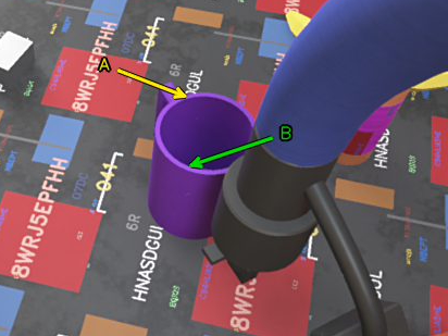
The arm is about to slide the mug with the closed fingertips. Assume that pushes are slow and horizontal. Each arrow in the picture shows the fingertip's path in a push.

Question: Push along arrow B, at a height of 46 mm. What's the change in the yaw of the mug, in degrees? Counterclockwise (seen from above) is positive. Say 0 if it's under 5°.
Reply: 0
